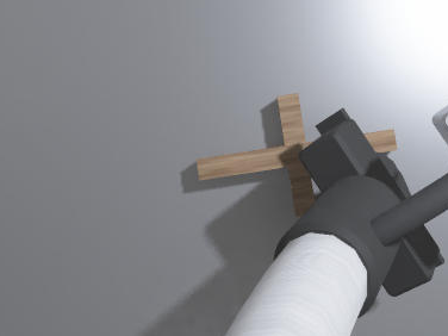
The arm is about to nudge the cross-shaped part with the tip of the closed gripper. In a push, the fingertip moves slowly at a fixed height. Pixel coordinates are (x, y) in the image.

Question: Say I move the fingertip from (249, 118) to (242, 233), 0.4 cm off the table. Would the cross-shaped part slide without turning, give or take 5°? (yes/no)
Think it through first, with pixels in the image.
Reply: In the image, it goes mostly down.
The center of mass is at (296, 154).
The push's line passes left of the center of mass.
Pushing down, left of the center of mass, turns it counterclockwise.
Answer: no
